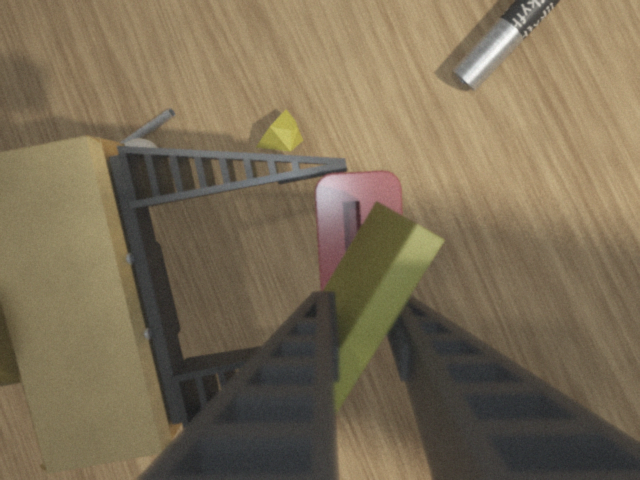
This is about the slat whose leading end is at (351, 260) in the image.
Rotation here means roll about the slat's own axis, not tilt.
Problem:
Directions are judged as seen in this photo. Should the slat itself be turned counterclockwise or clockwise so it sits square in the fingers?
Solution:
counterclockwise
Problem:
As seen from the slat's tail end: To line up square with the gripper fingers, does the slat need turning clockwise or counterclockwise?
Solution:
counterclockwise
